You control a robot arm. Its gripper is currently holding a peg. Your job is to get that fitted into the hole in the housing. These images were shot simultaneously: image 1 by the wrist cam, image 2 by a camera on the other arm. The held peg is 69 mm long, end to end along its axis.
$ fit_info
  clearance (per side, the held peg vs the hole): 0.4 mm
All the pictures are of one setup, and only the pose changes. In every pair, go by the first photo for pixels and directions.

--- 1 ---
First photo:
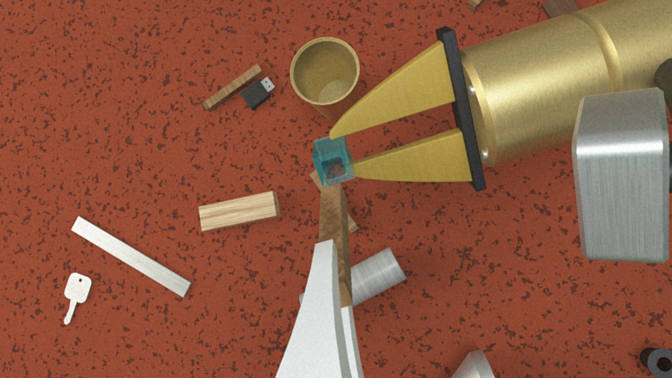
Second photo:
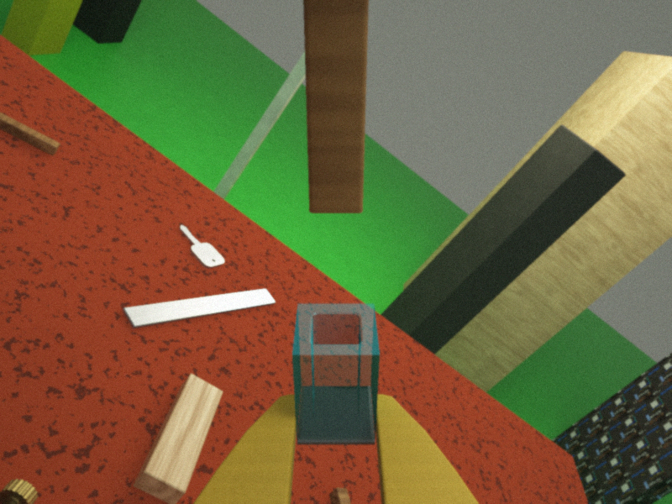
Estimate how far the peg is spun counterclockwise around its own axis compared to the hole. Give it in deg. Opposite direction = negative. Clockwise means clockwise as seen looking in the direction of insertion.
0
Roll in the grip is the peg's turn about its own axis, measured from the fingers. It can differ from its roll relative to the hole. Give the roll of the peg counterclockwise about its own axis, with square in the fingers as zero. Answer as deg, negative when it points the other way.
0
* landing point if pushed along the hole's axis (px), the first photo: (333, 168)

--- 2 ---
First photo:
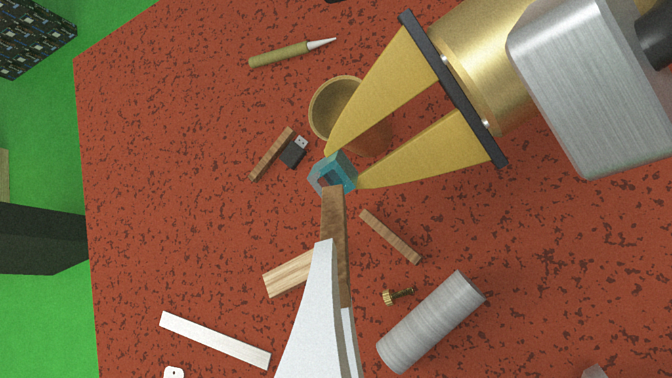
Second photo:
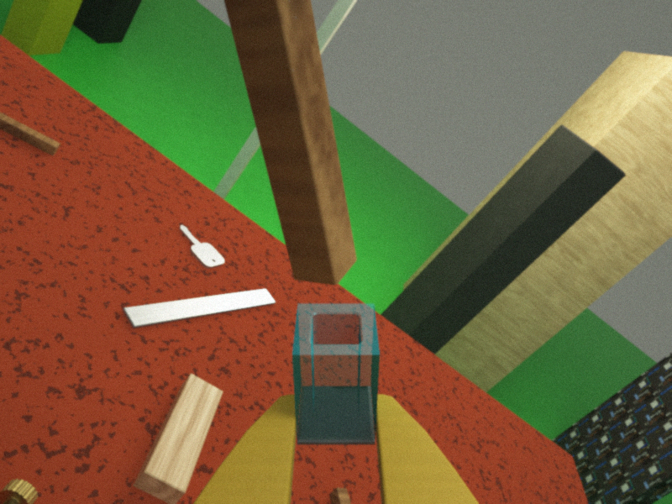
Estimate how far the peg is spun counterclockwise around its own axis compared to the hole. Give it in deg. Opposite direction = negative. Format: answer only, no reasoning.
-27
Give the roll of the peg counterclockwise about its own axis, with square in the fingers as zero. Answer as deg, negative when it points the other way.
-8
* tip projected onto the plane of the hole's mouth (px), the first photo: (337, 183)

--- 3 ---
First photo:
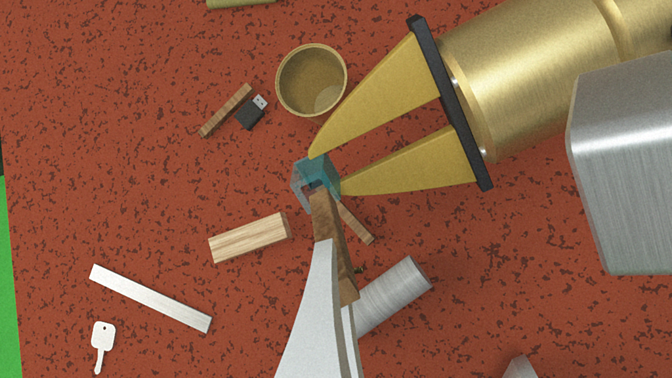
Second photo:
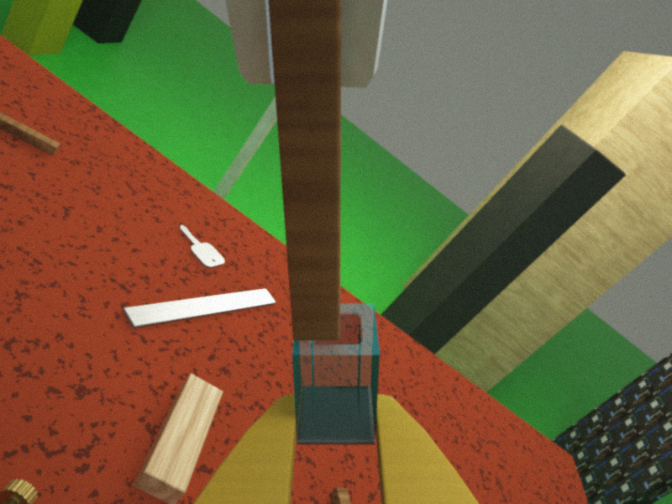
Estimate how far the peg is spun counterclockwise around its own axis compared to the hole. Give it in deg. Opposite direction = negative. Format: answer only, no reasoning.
0
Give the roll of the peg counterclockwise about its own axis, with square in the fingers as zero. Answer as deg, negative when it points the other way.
+10
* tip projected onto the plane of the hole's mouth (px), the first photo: (322, 197)

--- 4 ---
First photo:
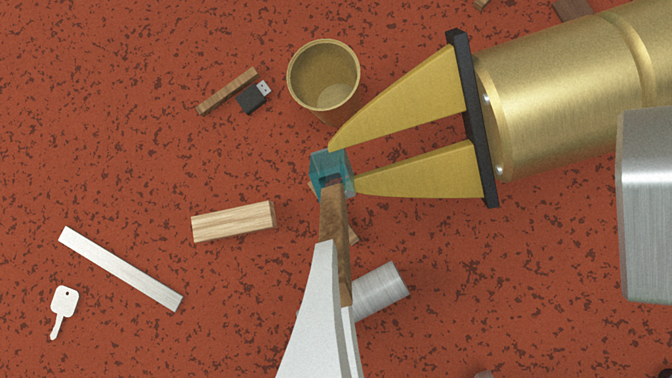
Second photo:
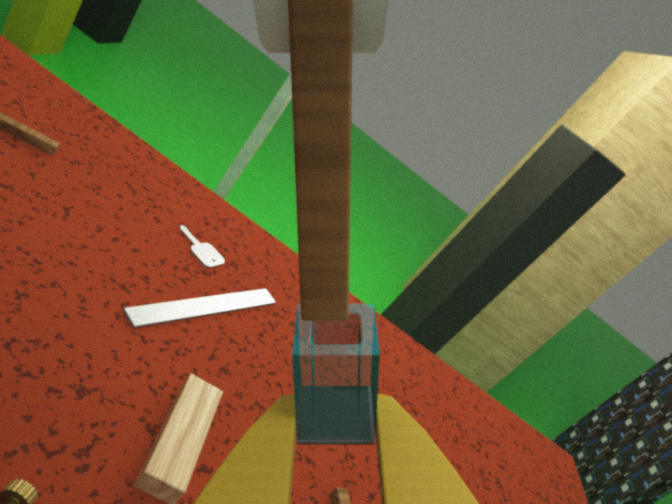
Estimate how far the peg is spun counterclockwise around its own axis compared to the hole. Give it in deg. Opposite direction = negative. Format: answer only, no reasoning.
0
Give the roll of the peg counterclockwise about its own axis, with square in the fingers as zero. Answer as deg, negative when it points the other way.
0
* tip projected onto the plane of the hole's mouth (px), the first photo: (333, 189)

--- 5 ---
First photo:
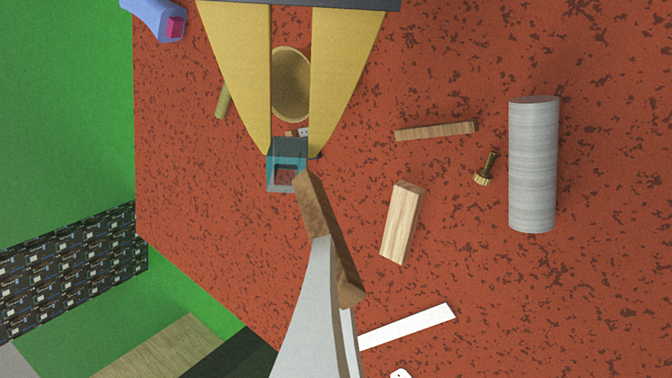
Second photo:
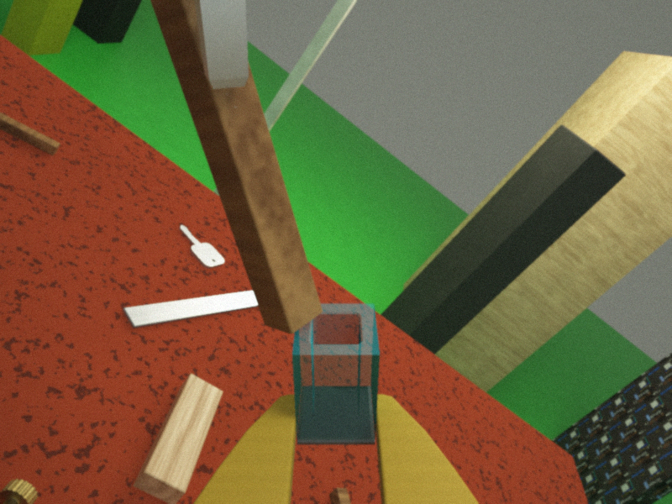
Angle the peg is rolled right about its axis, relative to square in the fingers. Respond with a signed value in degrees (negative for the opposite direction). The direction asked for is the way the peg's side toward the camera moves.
-26
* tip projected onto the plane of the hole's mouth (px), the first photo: (306, 178)
